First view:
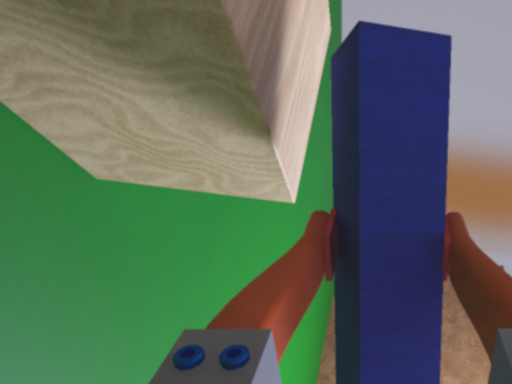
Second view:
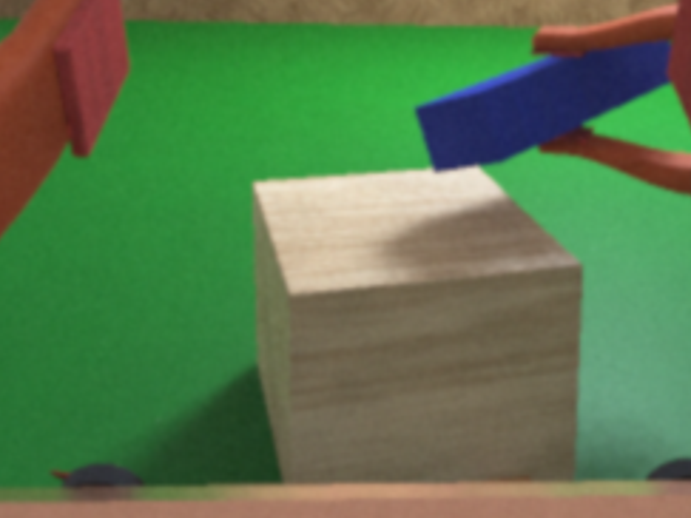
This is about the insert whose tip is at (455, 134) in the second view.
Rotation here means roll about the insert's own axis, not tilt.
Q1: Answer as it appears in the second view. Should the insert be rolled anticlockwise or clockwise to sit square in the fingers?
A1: Clockwise
